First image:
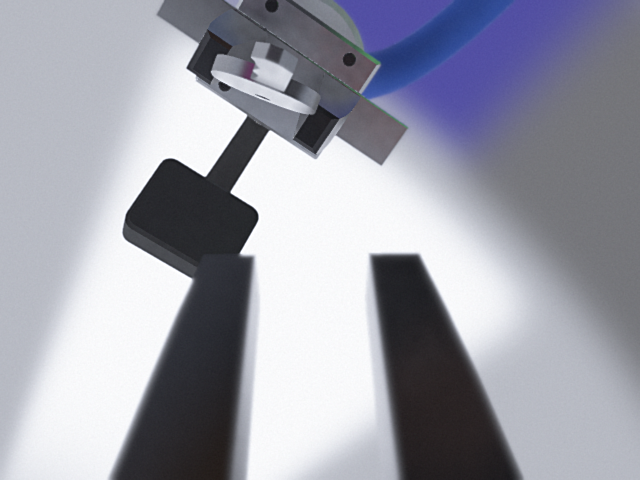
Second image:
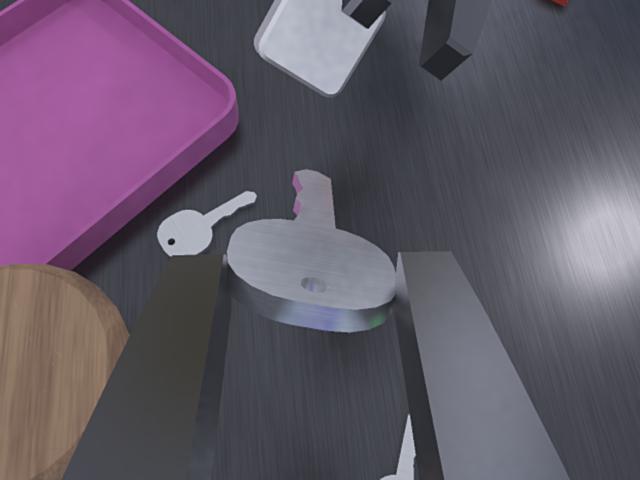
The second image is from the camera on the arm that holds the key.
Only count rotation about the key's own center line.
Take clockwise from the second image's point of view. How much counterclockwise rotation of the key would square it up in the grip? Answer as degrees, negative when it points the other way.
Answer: 12.3

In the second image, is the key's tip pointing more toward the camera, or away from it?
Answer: Away

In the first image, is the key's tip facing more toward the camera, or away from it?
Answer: Toward

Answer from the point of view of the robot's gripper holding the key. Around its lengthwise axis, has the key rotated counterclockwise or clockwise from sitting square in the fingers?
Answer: Clockwise

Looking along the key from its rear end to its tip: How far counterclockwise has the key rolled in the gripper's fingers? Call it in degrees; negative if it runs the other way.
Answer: -12.3

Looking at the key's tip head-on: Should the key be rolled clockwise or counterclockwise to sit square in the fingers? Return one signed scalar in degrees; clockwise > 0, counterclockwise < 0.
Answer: 12.3
